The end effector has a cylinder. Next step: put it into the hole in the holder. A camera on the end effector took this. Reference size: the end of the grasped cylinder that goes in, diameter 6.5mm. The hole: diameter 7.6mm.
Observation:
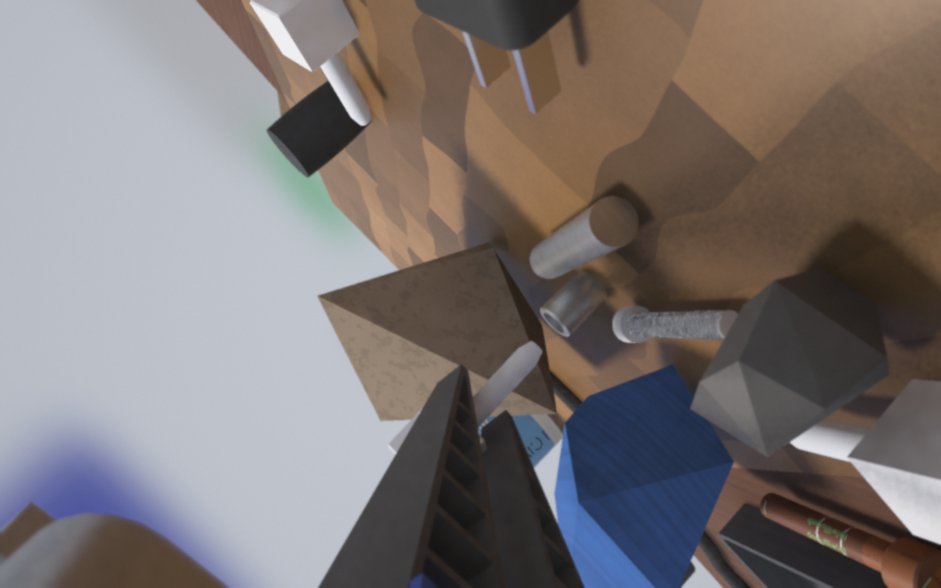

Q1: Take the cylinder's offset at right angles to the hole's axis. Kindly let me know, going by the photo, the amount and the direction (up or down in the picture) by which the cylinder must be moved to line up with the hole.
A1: Up, 1.2 mm
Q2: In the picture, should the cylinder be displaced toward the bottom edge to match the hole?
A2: No
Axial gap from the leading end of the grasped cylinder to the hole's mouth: 8.5 mm
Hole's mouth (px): (553, 323)
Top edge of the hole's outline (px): (543, 313)
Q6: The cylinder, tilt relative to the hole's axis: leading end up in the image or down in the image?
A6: Up
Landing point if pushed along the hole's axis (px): (558, 324)
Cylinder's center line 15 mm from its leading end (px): (498, 387)
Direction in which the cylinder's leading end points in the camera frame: [0.68, -0.70, 0.19]
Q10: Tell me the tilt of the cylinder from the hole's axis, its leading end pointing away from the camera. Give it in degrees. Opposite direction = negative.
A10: 0
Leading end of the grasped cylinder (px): (536, 346)
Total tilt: 2 degrees
